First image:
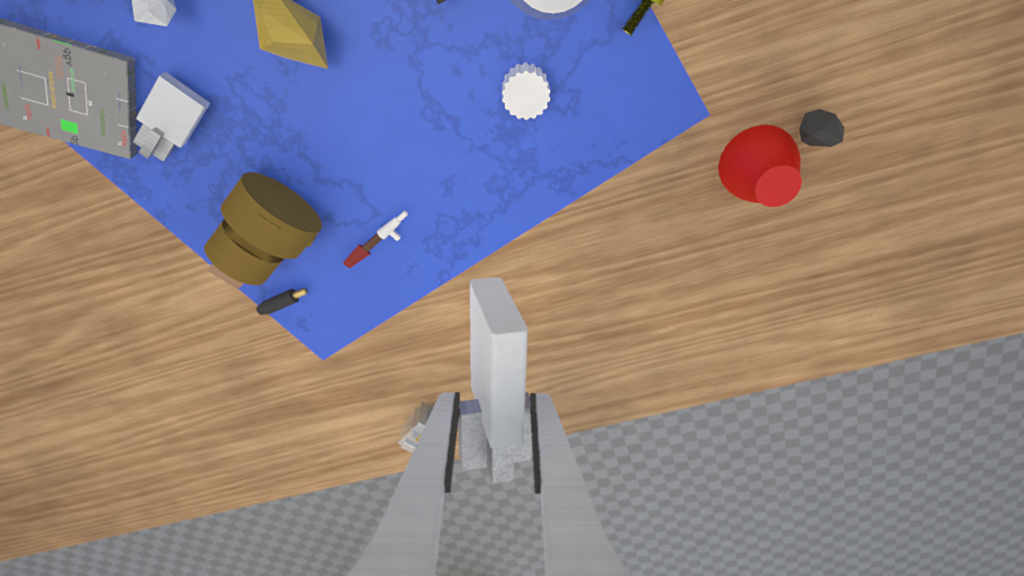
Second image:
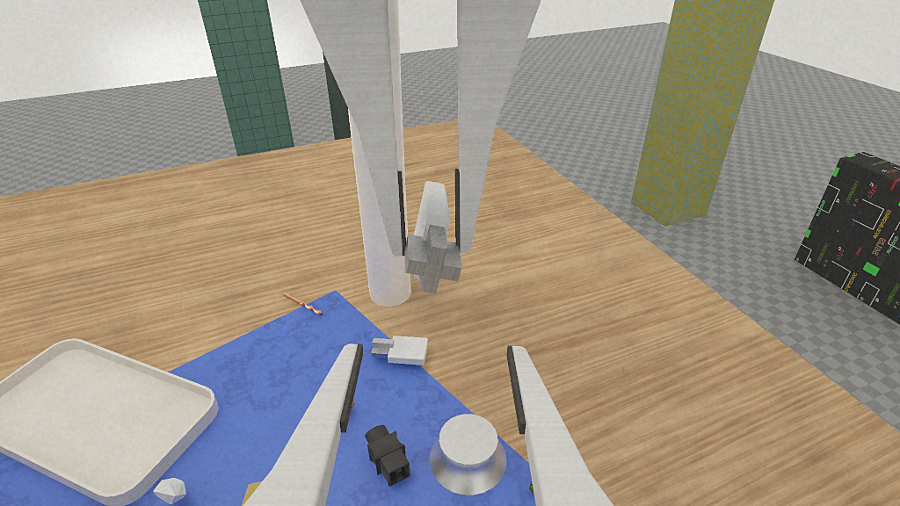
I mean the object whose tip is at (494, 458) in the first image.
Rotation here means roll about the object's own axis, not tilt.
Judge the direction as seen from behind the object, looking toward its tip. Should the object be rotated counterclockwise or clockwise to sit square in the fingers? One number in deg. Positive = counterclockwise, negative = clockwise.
-13.7
